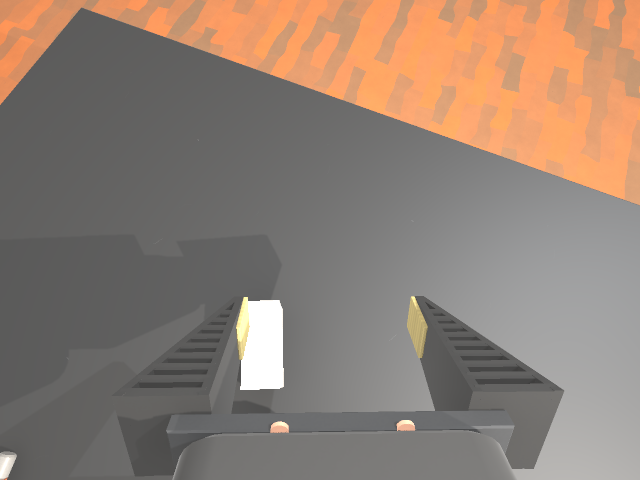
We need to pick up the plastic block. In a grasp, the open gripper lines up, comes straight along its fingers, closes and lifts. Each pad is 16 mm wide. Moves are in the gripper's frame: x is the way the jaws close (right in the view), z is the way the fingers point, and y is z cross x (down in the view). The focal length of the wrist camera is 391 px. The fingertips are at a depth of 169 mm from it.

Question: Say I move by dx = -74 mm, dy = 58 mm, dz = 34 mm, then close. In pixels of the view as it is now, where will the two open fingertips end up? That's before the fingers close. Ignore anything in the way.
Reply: [132, 360] and [254, 359]

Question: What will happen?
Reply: A finger hits the plastic block on the way in.
